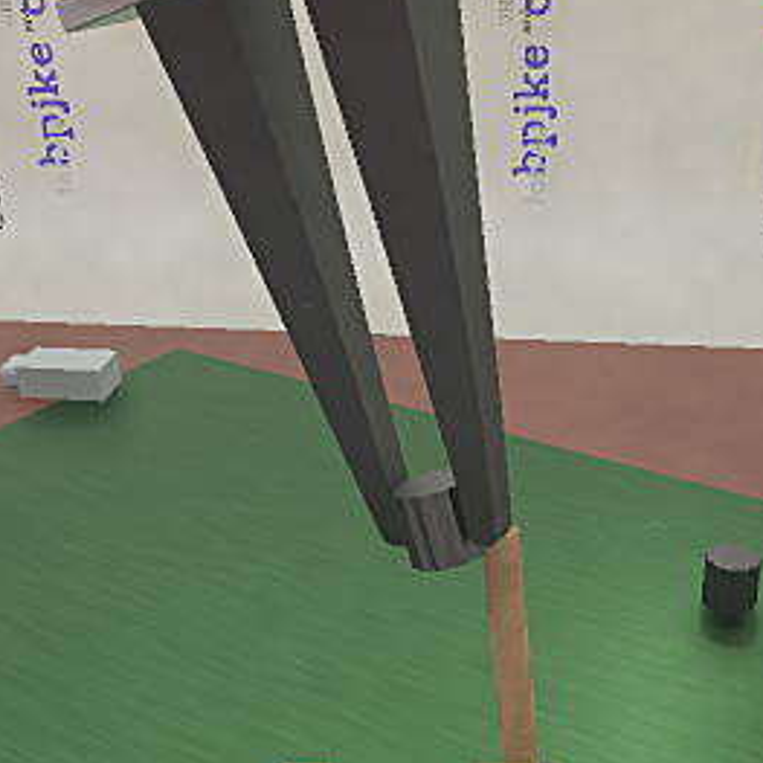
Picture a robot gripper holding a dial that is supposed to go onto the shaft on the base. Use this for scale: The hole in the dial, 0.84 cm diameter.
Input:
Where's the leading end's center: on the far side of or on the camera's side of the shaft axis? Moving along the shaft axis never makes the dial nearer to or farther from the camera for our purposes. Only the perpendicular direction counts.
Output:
Camera's side
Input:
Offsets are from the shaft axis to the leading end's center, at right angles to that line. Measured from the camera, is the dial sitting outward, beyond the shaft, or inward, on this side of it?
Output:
Inward
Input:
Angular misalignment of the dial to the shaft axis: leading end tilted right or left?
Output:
Right
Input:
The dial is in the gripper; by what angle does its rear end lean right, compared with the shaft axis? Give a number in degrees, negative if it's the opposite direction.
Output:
-9.2
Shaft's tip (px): [499, 531]
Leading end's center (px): [452, 554]
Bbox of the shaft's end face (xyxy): [480, 524, 518, 537]
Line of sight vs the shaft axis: 70.4°
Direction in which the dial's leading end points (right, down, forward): [0.27, 0.90, 0.34]
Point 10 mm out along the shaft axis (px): [495, 485]
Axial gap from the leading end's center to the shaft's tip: 1.5 mm
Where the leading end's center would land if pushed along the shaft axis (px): [453, 561]
